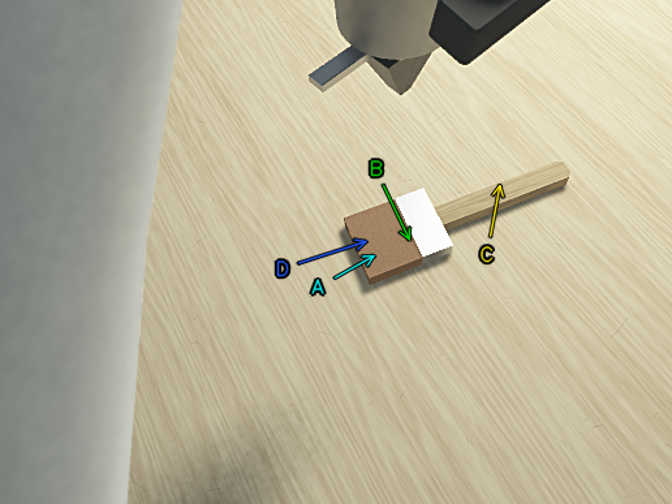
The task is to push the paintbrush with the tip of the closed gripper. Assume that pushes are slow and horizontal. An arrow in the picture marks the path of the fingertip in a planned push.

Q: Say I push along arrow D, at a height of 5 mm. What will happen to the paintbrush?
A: It slides along with almost no turn.
